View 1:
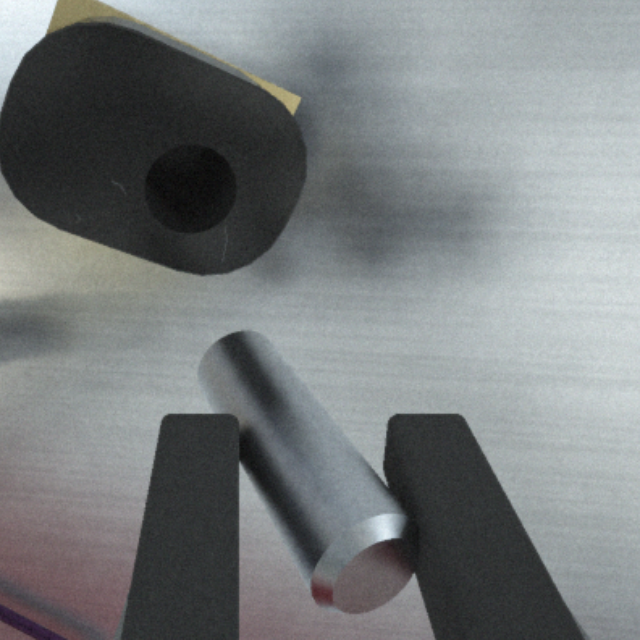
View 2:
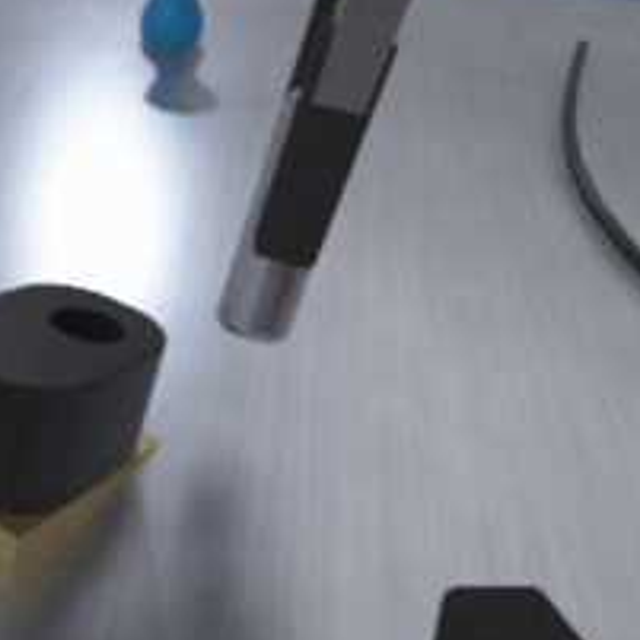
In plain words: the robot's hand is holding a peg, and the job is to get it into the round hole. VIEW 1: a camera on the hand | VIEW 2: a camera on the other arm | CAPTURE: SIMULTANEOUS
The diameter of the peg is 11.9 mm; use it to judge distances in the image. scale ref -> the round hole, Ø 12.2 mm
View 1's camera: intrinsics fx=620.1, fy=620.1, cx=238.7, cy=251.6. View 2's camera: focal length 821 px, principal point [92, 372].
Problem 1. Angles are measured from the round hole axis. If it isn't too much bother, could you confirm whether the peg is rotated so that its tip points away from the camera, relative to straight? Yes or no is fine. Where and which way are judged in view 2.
No
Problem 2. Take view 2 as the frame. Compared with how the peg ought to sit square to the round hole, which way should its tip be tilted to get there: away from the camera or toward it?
Away from the camera
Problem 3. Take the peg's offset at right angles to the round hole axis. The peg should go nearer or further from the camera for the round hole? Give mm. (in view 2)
Nearer, 5 mm.
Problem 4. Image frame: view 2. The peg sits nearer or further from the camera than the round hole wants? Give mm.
Further, 5 mm.
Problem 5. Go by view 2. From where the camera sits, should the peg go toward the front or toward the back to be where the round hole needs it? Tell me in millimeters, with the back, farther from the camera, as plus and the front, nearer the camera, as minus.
-5 mm
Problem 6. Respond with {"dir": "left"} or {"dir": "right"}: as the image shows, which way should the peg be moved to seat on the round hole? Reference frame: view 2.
{"dir": "left"}
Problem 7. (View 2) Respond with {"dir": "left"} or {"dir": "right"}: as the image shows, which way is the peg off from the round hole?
{"dir": "right"}
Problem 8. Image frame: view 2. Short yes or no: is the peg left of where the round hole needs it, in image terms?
No
